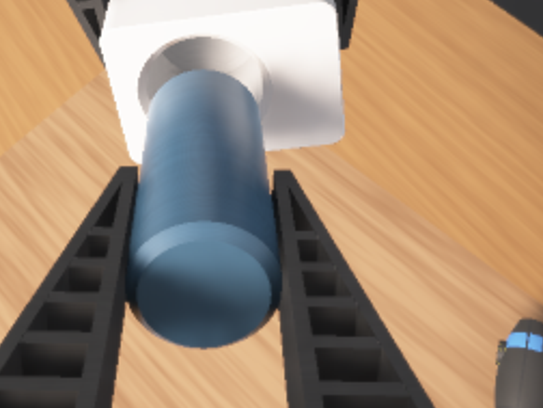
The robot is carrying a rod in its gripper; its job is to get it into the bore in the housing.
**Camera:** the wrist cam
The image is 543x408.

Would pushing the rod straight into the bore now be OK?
No. Tilt the rod's back end 10° to the far side, pivoting on its tip. Then guide it straight in.

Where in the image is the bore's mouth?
(204, 92)

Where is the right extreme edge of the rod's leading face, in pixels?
(250, 118)

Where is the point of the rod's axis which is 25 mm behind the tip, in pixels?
(204, 174)

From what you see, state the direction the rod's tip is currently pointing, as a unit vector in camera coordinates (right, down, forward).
[-0.03, -0.44, 0.90]

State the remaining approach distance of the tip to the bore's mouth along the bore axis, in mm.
10.3 mm

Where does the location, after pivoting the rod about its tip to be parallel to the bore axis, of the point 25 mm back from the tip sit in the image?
(201, 192)

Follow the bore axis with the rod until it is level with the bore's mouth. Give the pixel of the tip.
(204, 91)
